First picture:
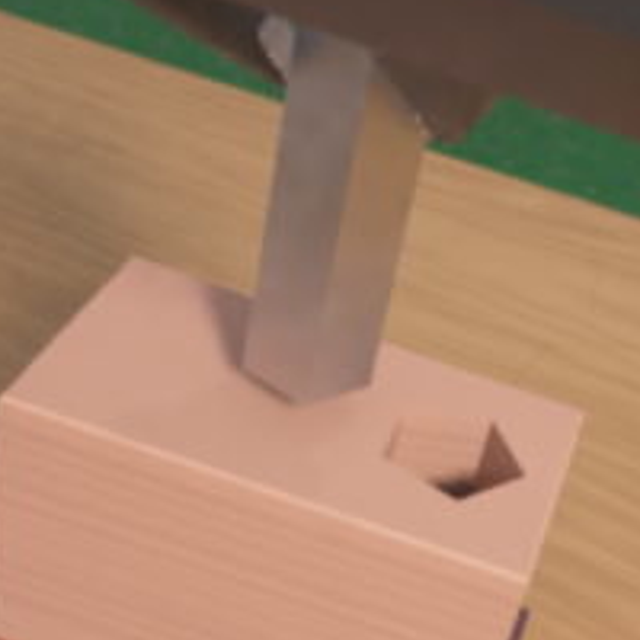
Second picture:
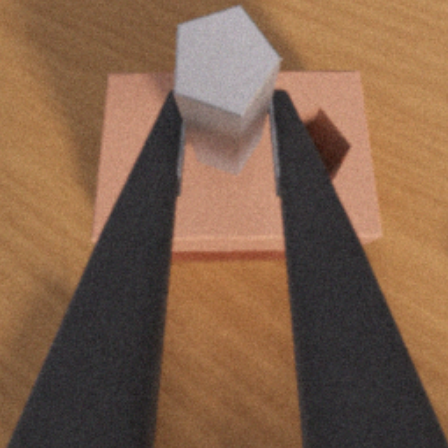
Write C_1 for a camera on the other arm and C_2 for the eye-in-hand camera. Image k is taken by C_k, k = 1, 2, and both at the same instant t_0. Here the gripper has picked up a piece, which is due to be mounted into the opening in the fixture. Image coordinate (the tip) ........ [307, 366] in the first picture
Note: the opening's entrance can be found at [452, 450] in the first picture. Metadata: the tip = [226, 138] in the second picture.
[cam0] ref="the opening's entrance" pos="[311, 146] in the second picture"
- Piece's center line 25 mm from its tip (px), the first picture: [332, 235]
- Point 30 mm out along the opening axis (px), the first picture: [498, 294]
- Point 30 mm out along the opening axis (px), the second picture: [324, 123]
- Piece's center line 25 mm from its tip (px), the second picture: [225, 123]
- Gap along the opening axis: 5.2 mm
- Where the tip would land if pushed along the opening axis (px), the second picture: [226, 142]
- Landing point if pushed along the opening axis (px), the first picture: [301, 392]

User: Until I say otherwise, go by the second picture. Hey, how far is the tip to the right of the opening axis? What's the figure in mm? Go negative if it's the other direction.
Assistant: -25.9

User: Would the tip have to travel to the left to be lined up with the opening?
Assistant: No

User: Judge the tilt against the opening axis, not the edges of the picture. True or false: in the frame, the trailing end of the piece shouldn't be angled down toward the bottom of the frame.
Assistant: True
